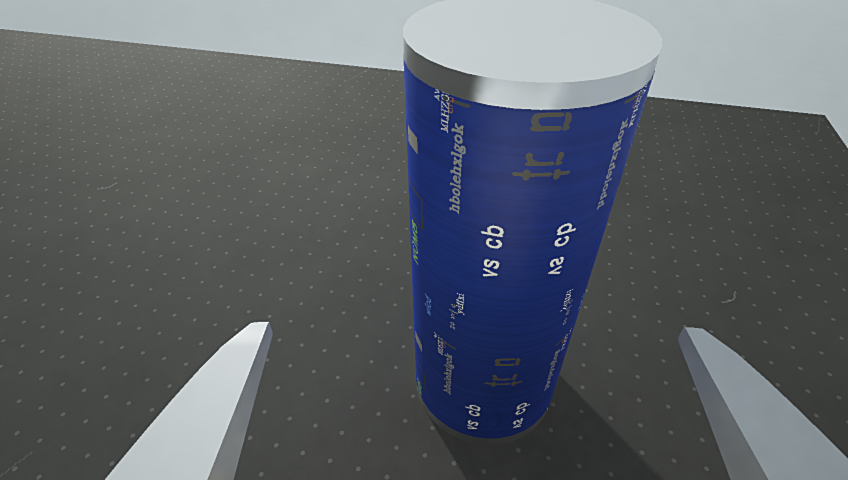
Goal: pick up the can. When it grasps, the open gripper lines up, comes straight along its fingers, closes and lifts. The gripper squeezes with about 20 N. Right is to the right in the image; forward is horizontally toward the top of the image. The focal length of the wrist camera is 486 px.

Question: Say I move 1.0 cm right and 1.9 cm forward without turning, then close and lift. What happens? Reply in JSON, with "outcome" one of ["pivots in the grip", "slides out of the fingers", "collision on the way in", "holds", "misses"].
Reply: {"outcome": "holds"}

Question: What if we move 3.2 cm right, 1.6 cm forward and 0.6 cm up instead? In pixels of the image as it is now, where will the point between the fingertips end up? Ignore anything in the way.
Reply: (584, 268)

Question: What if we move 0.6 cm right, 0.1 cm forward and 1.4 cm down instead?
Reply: (490, 355)
